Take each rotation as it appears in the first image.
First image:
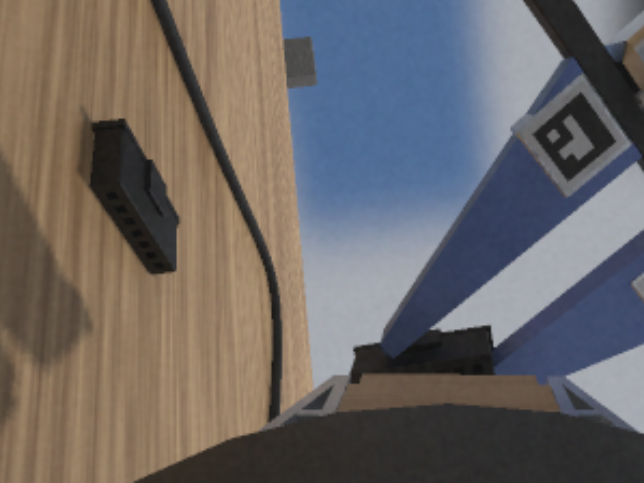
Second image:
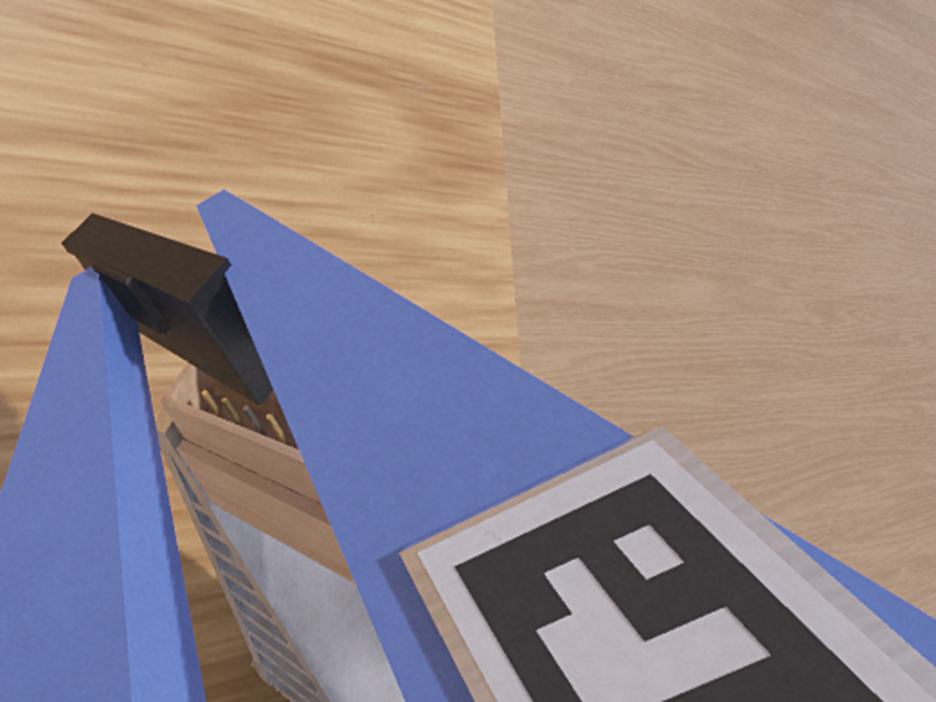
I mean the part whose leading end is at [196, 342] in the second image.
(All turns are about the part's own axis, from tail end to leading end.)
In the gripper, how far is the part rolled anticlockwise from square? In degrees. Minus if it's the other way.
-31
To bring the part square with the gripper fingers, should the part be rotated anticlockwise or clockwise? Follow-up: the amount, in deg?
Anticlockwise, 31 degrees
